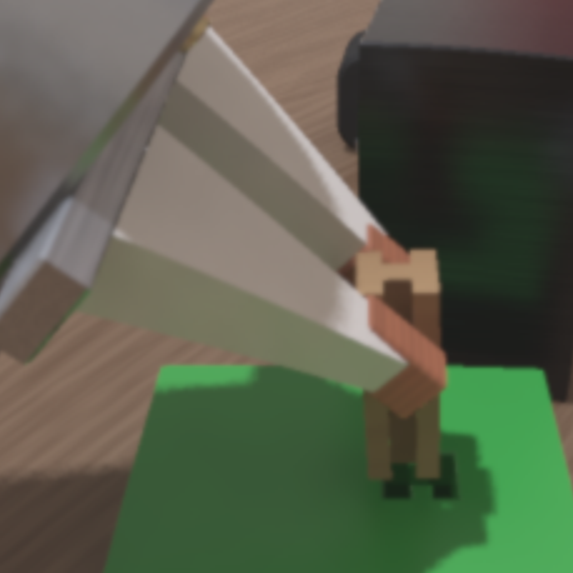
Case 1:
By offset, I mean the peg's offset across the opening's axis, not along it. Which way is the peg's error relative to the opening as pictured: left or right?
Left

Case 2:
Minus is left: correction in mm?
3 mm

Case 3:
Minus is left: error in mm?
-3 mm

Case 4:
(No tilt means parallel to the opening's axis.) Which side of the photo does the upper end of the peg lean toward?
The left.

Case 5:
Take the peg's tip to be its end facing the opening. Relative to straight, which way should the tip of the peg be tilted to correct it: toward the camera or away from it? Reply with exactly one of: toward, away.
toward

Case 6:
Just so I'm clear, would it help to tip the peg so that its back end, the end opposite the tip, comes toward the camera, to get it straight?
No

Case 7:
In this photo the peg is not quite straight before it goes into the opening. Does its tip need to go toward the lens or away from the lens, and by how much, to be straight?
Toward the lens, 5.4°
